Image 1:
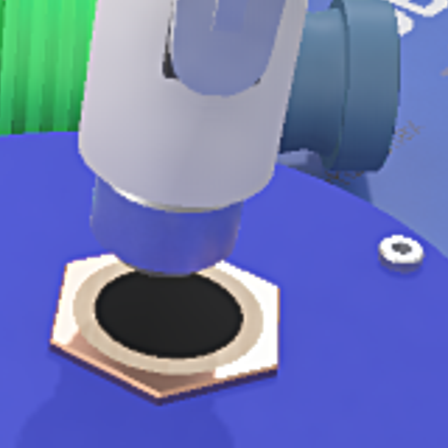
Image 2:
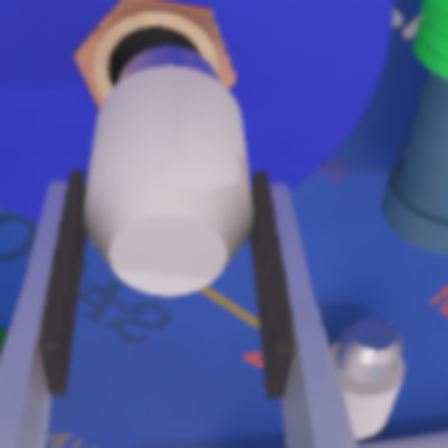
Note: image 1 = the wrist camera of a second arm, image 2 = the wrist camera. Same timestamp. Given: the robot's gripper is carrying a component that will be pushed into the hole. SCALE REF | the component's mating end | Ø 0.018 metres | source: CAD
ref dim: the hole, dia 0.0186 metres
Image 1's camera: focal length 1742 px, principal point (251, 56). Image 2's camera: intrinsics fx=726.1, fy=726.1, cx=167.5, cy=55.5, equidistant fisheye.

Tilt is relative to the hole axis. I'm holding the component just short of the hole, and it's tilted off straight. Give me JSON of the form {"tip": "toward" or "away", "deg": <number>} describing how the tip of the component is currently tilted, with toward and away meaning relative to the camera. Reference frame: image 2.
{"tip": "toward", "deg": 3}

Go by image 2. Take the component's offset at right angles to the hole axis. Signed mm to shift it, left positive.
2.6 mm

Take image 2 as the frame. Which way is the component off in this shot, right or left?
It's off to the right.

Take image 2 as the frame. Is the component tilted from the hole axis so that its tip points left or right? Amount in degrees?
1 degree right

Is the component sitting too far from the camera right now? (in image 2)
No

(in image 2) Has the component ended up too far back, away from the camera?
No
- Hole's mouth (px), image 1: (168, 312)
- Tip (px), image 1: (160, 246)
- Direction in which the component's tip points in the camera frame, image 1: [-0.17, 0.86, 0.47]
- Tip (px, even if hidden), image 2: (169, 83)
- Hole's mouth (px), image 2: (155, 69)
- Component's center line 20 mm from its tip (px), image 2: (169, 150)
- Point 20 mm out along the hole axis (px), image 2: (154, 126)
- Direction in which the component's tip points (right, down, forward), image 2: [0.01, -0.50, 0.87]
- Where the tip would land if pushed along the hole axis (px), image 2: (169, 62)
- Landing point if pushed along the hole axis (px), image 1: (154, 299)
